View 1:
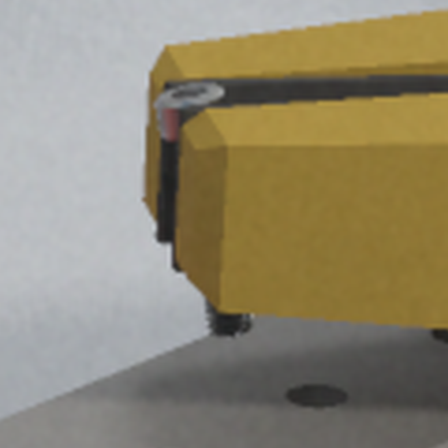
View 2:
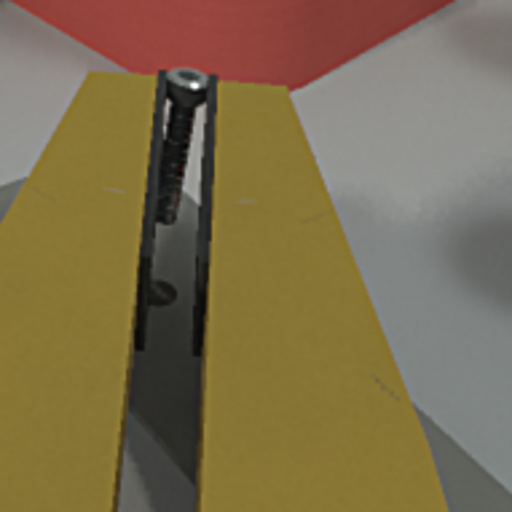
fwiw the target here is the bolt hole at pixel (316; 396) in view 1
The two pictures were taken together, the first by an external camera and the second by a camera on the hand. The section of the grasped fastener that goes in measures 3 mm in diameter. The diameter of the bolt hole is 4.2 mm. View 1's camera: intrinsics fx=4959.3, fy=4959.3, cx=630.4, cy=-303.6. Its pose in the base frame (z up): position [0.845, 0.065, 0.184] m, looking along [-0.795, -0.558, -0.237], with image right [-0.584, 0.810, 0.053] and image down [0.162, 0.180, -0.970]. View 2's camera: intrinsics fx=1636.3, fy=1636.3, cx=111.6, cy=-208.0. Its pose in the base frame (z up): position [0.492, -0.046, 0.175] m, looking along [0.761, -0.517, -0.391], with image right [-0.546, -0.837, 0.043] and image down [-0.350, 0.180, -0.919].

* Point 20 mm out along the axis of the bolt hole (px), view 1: (328, 111)
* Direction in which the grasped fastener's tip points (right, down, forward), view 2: [-0.15, 0.96, 0.22]
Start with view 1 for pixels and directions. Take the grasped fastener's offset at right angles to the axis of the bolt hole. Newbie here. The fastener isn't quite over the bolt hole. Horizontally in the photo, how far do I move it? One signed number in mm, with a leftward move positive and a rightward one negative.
-6 mm
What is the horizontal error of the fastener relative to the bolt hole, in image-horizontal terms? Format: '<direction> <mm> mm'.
left 6 mm
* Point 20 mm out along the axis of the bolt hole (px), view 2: (168, 133)
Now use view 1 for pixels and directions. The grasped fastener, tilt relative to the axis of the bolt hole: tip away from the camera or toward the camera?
Toward
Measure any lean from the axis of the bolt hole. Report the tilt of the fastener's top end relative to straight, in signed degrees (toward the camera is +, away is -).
-3°
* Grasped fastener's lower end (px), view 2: (163, 218)
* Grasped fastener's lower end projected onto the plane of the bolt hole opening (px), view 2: (160, 256)
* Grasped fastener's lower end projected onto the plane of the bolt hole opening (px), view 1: (228, 401)
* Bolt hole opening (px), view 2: (157, 292)
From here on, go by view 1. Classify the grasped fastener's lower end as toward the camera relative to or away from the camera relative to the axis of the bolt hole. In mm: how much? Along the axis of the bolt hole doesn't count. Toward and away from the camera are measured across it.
Toward, 1 mm
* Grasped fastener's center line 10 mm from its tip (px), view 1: (205, 187)
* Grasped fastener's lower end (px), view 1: (230, 331)
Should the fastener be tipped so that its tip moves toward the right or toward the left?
Its tip should move toward the left.
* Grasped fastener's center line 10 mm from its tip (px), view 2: (178, 133)
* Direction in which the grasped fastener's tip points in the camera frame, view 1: [0.15, 0.97, 0.19]
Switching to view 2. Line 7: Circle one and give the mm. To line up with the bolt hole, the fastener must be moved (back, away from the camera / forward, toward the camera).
Forward, toward the camera, 6 mm
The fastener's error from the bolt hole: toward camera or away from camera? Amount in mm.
Away from camera, 6 mm.
